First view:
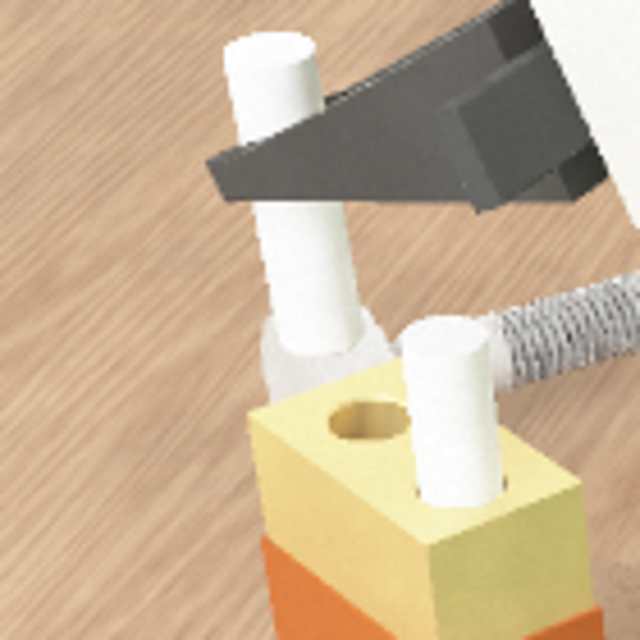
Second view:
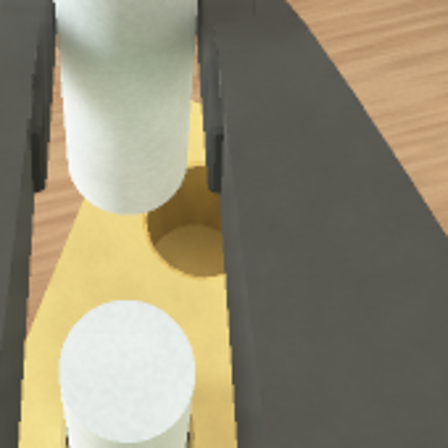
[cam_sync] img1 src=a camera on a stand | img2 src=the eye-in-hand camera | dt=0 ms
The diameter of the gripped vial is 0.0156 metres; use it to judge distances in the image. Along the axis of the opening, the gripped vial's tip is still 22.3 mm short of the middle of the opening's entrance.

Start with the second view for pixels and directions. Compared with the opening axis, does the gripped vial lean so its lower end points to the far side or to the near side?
Near side
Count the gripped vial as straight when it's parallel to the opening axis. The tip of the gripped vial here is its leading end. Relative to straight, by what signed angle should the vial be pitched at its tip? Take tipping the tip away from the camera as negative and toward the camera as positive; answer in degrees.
-3°
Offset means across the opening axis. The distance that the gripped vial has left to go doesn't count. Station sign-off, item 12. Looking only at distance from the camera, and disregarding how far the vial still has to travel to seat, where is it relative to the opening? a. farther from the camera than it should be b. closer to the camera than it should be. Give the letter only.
b
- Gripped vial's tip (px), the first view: (322, 339)
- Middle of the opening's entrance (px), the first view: (370, 418)
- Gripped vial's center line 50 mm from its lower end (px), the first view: (274, 82)
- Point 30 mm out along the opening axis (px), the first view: (351, 276)
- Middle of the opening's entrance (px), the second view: (203, 218)
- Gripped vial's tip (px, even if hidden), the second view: (127, 161)
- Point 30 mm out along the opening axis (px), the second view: (213, 133)
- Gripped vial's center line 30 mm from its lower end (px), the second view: (126, 47)
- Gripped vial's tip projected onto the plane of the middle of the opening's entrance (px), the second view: (127, 221)
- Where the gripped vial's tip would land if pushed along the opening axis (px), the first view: (338, 444)
